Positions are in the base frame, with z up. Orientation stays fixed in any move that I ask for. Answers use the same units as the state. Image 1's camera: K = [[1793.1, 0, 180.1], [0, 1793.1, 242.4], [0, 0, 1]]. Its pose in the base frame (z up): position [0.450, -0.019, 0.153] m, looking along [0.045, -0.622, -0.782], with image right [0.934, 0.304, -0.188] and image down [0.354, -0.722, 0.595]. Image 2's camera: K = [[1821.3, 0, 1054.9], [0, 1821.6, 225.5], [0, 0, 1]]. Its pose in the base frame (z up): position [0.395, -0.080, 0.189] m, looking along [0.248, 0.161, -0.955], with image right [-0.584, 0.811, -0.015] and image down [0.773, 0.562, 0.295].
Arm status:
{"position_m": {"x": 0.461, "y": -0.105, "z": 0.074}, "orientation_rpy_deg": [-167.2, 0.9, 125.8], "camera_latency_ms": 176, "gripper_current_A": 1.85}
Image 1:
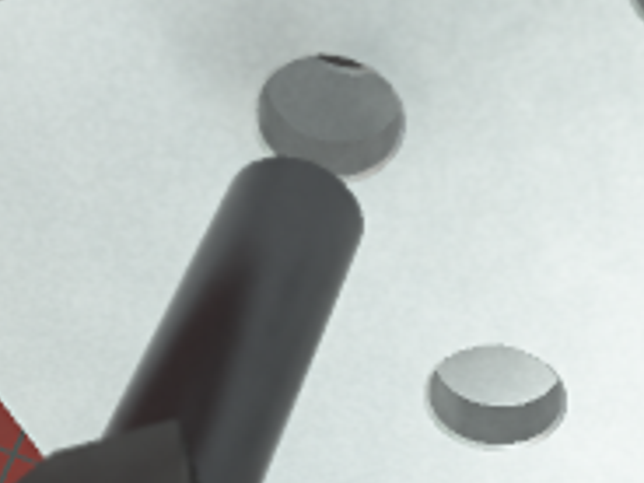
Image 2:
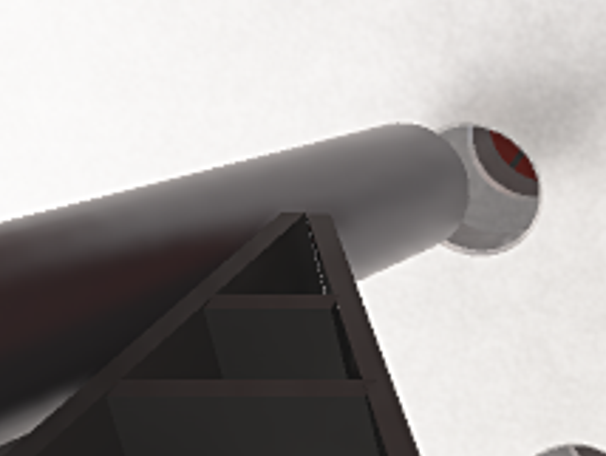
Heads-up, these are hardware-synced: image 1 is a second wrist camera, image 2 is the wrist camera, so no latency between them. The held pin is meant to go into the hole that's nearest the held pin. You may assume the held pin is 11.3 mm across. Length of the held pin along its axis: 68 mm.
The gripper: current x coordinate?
0.461 m

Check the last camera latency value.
176 ms
